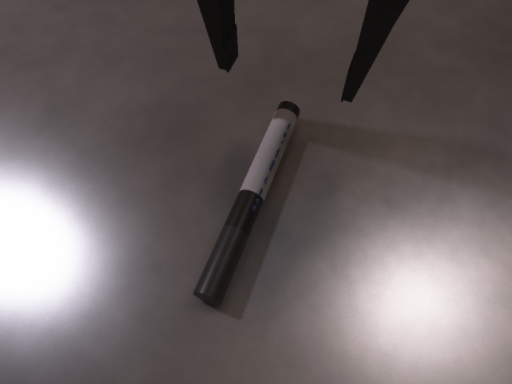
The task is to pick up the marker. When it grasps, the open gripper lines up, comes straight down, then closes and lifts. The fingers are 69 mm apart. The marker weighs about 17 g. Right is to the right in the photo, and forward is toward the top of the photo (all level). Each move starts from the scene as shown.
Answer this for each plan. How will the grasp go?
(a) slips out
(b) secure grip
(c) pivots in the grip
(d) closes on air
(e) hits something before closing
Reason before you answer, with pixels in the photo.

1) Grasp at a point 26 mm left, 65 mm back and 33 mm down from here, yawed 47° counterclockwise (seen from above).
Open fingertips: [189, 224] and [295, 177]
Their height above the table: 12 mm
Way in: clear.
The fingers overlap it by 4 mm from their tips.
They meet a corner or a slope.
That's too steep for friction to hold.
Answer: a

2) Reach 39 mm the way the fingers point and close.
Open fingertips: [236, 108] and [332, 135]
Their height above the table: 7 mm
Way in: clear.
The fingers overlap it by 9 mm from their tips.
Width at the pads: 15 mm
Once gripped, the pads press on it head-on.
Weight: about 17 g
Center of mass: [253, 191], 60 mm horizontally from the middle of where it's gripped
The pads can hold that.
Answer: b

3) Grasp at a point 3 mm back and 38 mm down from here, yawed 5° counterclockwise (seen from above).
Open fingertips: [234, 113] and [333, 134]
Their height above the table: 7 mm
Way in: clear.
The fingers overlap it by 9 mm from their tips.
Width at the pads: 16 mm
Once gripped, the pads press on it head-on.
Weight: about 17 g
Center of mass: [253, 191], 57 mm horizontally from the middle of where it's gripped
The pads can hold that.
Answer: b

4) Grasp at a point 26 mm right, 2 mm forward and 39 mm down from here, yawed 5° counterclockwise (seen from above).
Open fingertips: [272, 108] and [371, 128]
Their height above the table: 7 mm
Way in: clear.
The fingers overlap it by 9 mm from their tips.
Width at the pads: 16 mm
Once gripped, the pads press on it about 10° from head-on.
Weight: about 17 g
Center of mass: [253, 191], 67 mm horizontally from the middle of where it's gripped
The pads can hold that.
Answer: b

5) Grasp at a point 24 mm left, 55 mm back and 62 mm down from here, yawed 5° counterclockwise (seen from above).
Open fingertips: [199, 196] and [300, 220]
Their height above the table: -16 mm
Way in: a finger hits the table at [192, 194].
Answer: e
